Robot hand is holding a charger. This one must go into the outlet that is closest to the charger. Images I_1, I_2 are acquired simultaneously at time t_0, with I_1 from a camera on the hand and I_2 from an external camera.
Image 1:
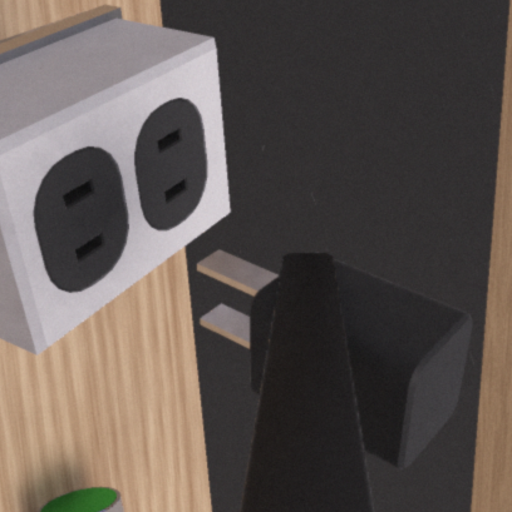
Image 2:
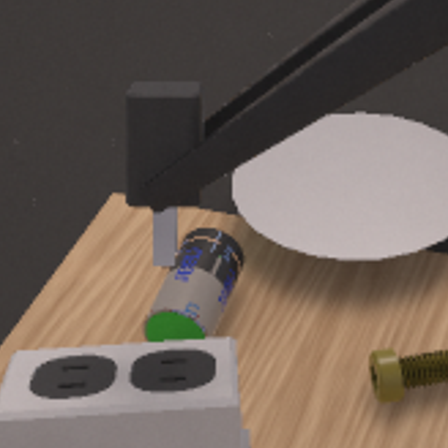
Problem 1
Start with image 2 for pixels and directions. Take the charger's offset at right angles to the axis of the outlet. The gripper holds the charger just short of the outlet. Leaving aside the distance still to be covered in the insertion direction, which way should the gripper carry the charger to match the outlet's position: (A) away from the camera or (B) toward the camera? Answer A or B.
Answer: B

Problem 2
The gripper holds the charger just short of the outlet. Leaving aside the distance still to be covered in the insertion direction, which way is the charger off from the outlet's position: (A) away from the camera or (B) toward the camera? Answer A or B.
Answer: A

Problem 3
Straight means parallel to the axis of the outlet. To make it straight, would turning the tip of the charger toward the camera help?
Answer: No

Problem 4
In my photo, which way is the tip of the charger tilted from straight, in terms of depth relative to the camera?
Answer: Toward the camera

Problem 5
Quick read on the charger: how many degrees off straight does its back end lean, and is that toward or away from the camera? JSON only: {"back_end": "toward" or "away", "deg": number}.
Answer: {"back_end": "away", "deg": 2}

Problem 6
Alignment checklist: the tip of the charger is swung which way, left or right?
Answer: left
